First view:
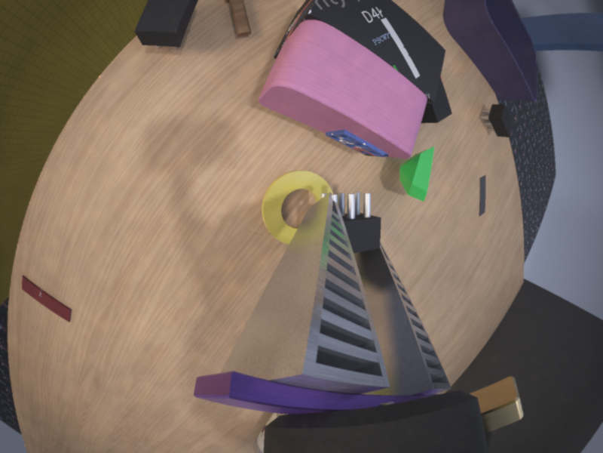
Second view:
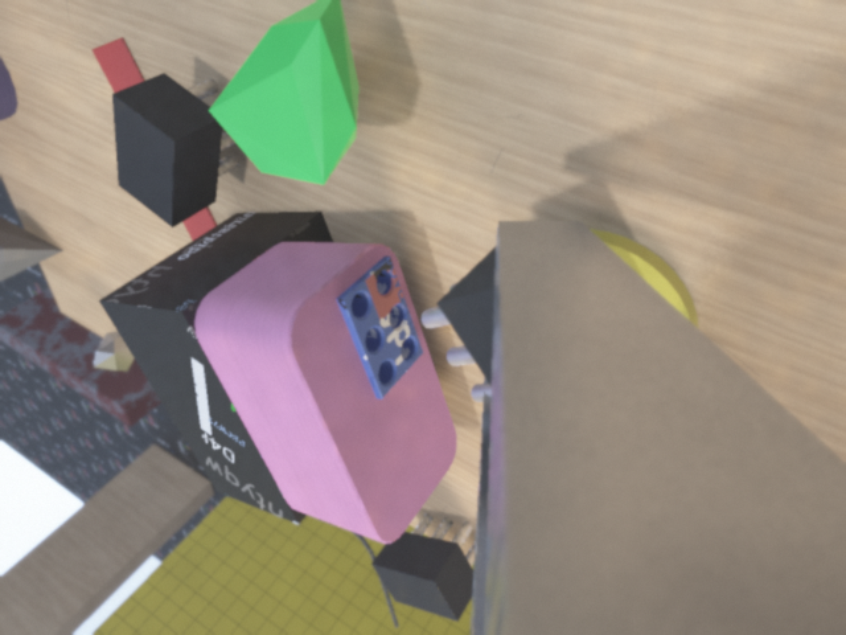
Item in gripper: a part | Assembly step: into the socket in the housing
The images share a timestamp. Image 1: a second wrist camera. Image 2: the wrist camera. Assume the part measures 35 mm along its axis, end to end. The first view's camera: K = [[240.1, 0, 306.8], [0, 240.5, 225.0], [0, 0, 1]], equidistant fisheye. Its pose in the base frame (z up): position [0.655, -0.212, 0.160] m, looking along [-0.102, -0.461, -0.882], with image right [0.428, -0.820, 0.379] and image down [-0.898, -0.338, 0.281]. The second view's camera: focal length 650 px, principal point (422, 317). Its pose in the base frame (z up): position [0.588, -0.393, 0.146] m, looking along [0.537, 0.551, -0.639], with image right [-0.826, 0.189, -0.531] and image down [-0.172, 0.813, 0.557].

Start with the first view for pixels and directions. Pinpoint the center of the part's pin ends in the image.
(345, 193)

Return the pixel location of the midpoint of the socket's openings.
(356, 145)

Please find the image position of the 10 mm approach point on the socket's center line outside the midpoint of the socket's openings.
(351, 160)

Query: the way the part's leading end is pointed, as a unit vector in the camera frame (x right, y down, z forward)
[-0.02, -0.98, -0.20]

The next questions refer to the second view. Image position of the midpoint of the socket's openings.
(386, 328)

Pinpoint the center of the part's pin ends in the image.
(467, 342)

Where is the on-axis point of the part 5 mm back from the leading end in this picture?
(479, 340)

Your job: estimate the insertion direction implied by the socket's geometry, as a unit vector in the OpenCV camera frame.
[-0.80, -0.08, 0.59]

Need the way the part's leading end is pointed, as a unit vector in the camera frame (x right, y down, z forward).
[-0.59, 0.14, 0.79]

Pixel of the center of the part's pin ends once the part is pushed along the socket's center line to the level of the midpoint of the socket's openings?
(376, 331)

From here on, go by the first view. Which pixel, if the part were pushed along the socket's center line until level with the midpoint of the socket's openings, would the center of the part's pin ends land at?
(362, 147)

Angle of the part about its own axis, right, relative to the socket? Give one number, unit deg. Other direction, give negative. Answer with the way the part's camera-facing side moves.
-1

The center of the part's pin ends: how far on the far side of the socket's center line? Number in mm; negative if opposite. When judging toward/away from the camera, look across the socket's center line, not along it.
-2.6

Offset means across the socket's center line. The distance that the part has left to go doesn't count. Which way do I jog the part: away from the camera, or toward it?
away

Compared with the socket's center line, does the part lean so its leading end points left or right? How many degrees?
Left, 20 degrees

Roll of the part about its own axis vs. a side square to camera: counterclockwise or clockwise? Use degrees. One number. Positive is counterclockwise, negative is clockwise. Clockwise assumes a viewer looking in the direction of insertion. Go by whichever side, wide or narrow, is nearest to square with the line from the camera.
-31

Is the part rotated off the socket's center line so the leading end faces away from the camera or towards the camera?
Towards

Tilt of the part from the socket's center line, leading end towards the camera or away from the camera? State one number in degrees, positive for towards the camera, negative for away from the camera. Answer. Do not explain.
5

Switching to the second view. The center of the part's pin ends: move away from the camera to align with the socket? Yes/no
Yes

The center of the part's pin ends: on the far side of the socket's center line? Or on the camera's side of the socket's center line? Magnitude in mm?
Camera's side, 4.5 mm
